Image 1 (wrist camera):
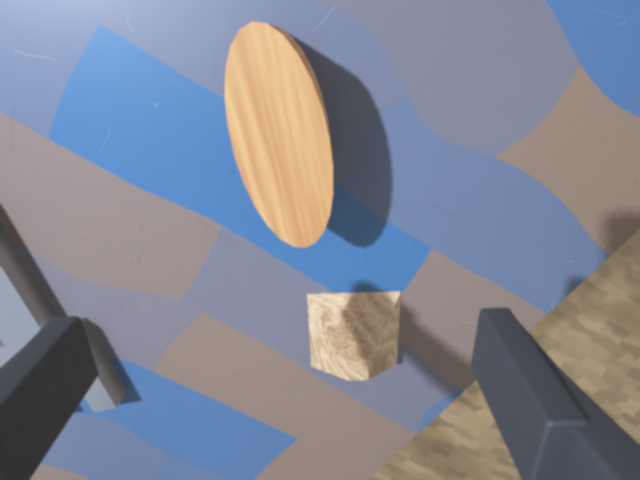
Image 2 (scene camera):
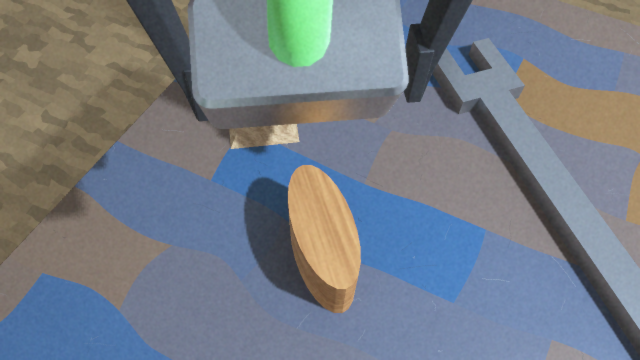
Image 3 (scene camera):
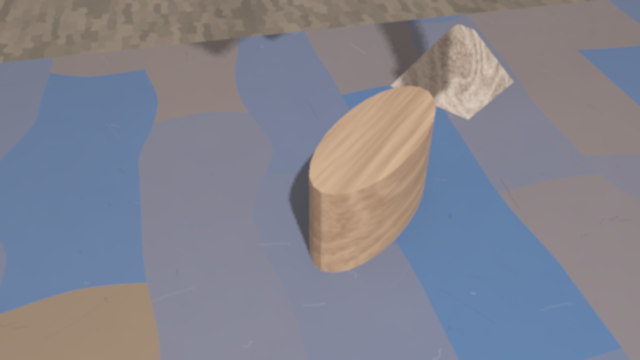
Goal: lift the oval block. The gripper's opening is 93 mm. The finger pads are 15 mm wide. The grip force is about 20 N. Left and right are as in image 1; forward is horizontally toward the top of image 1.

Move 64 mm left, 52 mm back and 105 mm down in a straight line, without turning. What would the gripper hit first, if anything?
Nothing
